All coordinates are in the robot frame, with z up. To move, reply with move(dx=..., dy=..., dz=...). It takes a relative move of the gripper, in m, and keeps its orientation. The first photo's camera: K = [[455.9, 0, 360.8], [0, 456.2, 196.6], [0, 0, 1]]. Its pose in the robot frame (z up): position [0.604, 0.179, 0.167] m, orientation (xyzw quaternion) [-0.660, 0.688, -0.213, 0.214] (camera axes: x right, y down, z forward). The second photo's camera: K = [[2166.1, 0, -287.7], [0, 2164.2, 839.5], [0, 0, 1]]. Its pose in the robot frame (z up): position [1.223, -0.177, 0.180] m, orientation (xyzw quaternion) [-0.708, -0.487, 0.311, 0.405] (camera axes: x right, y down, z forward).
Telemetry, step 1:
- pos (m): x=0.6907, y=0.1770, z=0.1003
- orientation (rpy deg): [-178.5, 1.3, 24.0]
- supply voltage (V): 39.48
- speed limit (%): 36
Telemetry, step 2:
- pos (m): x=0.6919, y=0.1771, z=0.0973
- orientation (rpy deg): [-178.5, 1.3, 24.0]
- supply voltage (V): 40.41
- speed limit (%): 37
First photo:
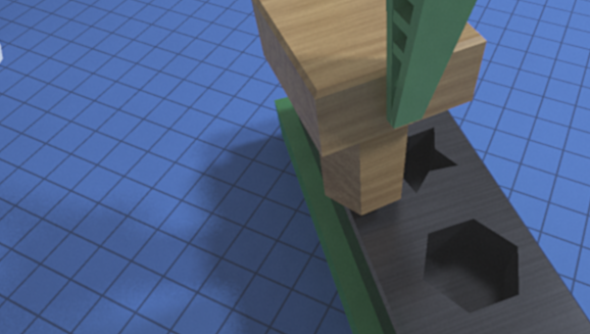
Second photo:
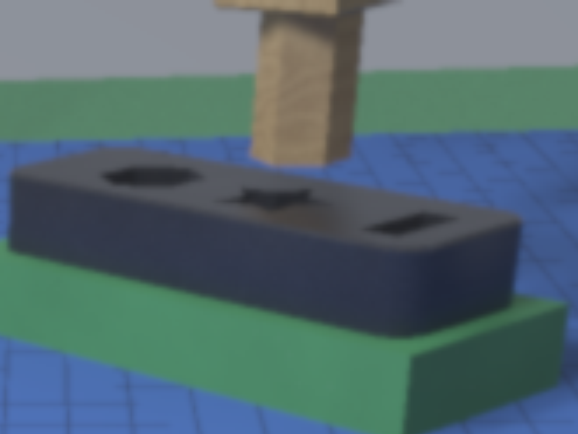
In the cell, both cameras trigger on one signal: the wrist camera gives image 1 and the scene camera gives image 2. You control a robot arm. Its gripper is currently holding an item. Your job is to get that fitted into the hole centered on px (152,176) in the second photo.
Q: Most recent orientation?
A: [-178.5, 1.3, 24.0]
